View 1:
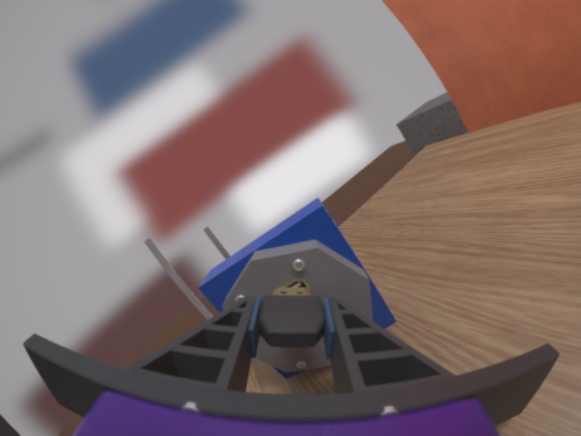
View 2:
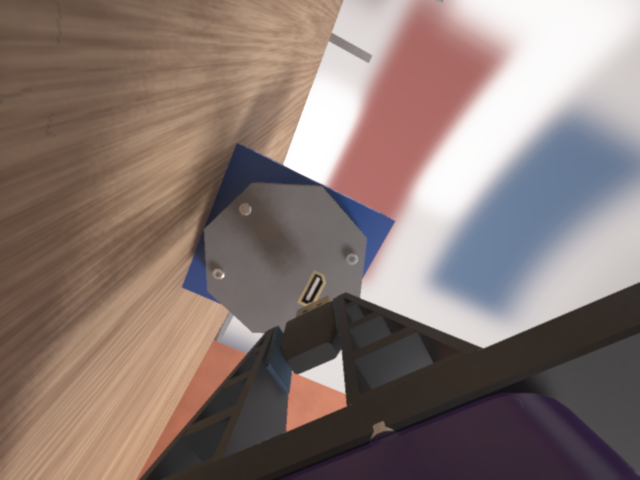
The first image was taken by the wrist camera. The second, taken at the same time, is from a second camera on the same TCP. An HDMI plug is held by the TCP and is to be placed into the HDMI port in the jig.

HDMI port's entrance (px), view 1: [289, 291]
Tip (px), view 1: [291, 292]
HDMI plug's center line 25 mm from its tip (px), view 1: [292, 332]
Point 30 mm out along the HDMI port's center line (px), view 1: [287, 336]
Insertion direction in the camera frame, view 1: [0.01, -0.24, 0.97]
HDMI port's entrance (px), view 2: [312, 289]
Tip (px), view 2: [315, 306]
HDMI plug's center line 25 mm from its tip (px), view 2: [312, 350]
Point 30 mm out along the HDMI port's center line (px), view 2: [311, 334]
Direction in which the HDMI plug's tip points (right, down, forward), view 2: [0.04, -0.24, 0.97]
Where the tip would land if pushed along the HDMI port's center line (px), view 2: [315, 297]
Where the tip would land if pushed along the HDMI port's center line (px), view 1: [291, 283]
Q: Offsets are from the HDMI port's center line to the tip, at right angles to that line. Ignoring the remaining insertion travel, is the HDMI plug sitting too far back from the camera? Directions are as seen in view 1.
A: No.
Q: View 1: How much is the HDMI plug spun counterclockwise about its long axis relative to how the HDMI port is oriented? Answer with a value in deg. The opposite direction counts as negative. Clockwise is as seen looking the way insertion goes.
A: -35.5
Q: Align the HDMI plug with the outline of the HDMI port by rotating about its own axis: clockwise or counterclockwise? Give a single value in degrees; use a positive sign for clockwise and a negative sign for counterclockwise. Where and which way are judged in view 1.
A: -35.5
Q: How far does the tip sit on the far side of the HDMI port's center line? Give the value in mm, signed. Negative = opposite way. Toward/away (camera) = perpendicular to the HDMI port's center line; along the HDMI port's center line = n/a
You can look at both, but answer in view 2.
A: 3.6
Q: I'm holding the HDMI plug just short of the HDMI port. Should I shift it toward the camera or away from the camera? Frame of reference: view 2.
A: I should shift it toward the camera.
